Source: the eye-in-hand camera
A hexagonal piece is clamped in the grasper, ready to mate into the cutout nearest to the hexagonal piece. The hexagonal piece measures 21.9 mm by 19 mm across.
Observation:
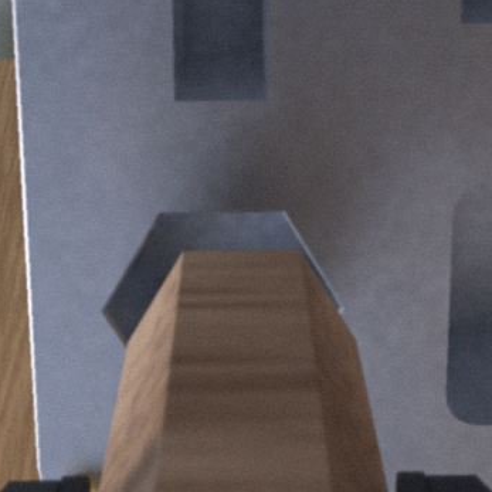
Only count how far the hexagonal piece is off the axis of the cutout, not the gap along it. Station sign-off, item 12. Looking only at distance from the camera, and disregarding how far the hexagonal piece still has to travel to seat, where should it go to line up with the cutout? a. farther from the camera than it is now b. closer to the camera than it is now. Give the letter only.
a
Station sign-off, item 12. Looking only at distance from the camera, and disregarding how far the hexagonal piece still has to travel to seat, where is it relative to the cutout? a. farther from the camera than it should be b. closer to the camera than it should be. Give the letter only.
b
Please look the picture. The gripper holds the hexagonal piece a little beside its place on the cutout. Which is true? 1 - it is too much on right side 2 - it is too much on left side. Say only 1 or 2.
1
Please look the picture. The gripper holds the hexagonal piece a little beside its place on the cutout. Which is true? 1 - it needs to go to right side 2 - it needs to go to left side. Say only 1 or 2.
2
